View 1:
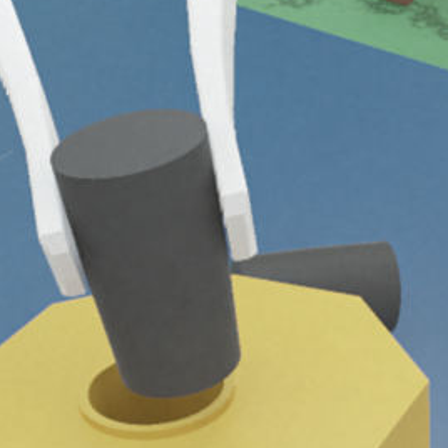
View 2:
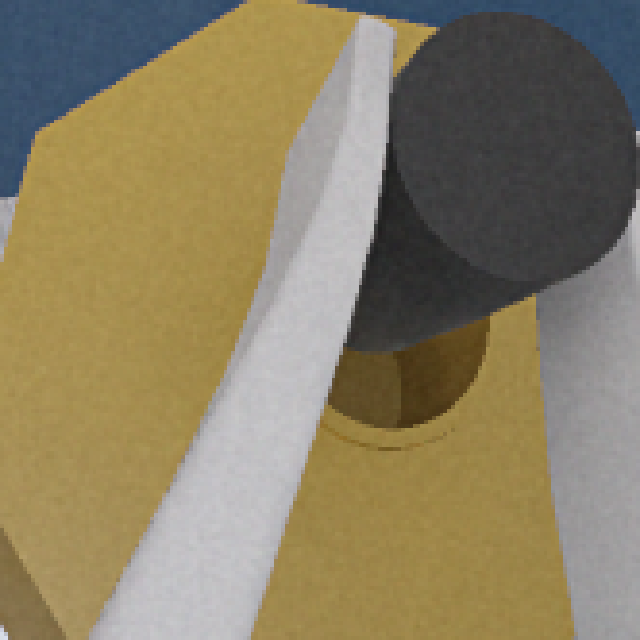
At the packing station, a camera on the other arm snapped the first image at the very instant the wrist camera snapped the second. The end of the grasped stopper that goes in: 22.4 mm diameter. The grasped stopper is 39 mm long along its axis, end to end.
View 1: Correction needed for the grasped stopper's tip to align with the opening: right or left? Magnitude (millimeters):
4.6 mm left

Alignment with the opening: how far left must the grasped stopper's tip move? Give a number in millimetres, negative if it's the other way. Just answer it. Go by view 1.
4.6

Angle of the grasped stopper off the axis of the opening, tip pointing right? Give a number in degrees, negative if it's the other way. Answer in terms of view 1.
5.6

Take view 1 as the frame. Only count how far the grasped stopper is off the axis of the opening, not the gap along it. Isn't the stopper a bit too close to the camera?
Yes
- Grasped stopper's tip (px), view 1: [180, 363]
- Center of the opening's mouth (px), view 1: [155, 386]
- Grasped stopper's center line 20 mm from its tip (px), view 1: [155, 255]
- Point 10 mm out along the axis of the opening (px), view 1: [148, 334]
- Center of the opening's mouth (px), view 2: [390, 314]
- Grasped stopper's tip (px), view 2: [373, 254]
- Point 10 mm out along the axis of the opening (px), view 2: [414, 290]
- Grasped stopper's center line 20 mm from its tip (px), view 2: [440, 201]
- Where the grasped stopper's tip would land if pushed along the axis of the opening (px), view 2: [361, 270]
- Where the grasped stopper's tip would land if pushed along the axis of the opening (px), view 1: [184, 394]

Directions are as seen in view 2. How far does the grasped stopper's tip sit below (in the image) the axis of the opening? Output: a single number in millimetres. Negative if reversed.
-4.4

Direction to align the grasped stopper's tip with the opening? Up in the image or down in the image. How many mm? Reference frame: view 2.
4.4 mm down
